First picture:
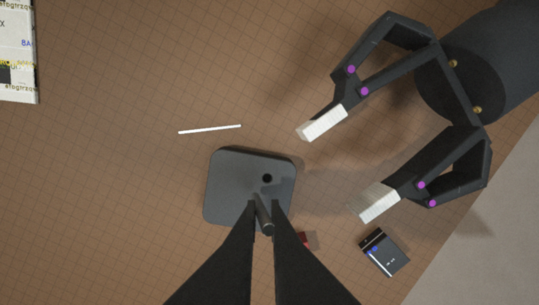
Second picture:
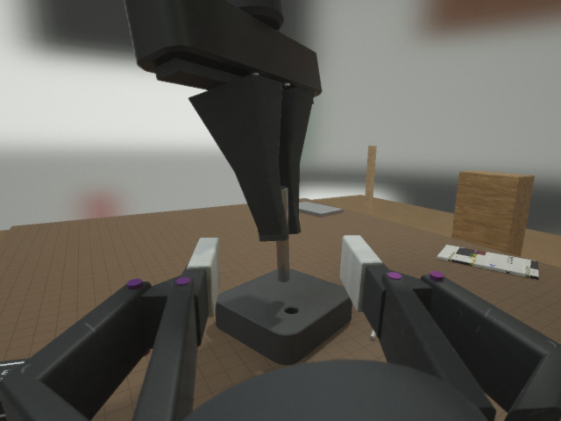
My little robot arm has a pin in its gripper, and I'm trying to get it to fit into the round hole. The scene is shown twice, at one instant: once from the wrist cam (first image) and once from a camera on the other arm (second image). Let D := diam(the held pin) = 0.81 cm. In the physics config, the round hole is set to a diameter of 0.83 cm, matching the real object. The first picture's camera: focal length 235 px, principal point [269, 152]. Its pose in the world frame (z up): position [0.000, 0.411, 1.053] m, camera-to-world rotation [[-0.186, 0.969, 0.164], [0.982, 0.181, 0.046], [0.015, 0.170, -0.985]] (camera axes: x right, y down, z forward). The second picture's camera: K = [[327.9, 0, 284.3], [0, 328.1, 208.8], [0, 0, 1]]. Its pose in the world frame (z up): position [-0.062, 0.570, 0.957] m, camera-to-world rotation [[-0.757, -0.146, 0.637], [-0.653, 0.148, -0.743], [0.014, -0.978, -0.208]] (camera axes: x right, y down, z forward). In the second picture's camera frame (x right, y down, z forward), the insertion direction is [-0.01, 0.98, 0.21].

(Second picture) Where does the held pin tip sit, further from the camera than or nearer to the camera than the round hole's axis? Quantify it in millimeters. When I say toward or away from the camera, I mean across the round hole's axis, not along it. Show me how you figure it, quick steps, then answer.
The second picture: leading end at [283, 279], round hole at [291, 309]
The first picture: leading end at [254, 197], round hole at [267, 178]
Let g be the gap along the axis, d the offset away from the second picture's camera, and s the offset to the right in the second picture
s ≈ -5.3 mm
In the second picture it looks 19.4 mm out along the axis: 0.87 g + 0.48 d + 0.01 s = 19.4
In the first picture it looks -10.9 mm across the axis (right is positive): -0.88 d - 0.47 s = -10.9
Solving: g = 14.0 mm, d = 15.2 mm
So: 15.2 mm further
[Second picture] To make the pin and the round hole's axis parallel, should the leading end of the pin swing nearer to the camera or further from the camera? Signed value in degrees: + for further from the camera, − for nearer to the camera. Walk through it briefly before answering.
Leading end at [283, 279]
20 mm back along its center line: [282, 252]
If it were straight, that would be at [284, 250]
The difference has a component of 1.8 px nearer to the camera
At about 0.52 px/mm, that's 1.8 / 0.52 = 3.5 mm
Its back end leans asin(3.5 / 20) = 10° that way, so its leading end points further from the camera
So: -10
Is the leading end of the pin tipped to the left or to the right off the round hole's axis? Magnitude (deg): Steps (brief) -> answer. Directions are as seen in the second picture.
Leading end at [283, 279]
20 mm back along its center line: [282, 252]
If it were straight, that would be at [284, 250]
The difference has a component of 1.1 px to the left
At about 1.55 px/mm, that's 1.1 / 1.55 = 0.7 mm
Its back end leans asin(0.7 / 20) = 2° that way, so its leading end points to the right
So: 2° right
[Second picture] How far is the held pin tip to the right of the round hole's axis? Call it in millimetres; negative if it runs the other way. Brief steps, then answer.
Leading end at [283, 279], round hole at [291, 309]
Gap along the axis ≈ 13.8 mm
Pushed straight in, it lands at [283, 298]
Its miss has a component of 8.1 px to the left
Scale that way ≈ 1.54 px/mm
Offset = 8.1 / 1.54 = 5.3 mm
So: -5.3
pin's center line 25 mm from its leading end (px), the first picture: [259, 207]
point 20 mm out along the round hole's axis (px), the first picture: [267, 185]
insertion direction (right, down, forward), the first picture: [-0.02, -0.17, 0.99]
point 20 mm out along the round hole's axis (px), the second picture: [291, 280]
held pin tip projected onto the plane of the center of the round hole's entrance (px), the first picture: [255, 191]
